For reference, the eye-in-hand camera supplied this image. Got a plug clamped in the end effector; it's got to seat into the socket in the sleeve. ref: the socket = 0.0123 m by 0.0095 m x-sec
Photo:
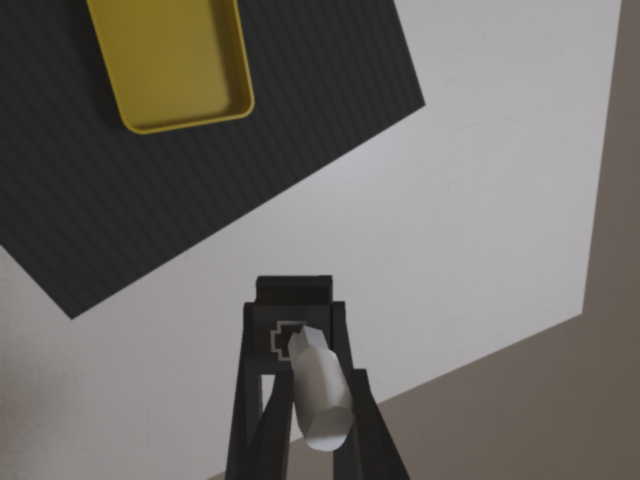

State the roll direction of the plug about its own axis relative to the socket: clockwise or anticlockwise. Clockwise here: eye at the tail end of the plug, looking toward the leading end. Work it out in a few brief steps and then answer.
Across its leading end, its midline runs from [293, 339] to [318, 346]
Matched to the socket, that would run from [292, 344] to [319, 341]
So it's rolled about 23° clockwise
So: Clockwise

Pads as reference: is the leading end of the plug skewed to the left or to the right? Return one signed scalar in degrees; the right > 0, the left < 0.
-10
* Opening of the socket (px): [292, 341]
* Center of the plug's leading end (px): [305, 342]
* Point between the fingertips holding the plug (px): [321, 376]
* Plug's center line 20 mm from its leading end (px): [316, 379]
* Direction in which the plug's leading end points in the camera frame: [-0.18, -0.29, 0.94]
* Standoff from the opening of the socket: 0.9 mm
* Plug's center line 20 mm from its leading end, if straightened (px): [303, 379]
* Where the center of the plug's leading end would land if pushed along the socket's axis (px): [306, 341]
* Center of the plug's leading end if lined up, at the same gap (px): [292, 342]
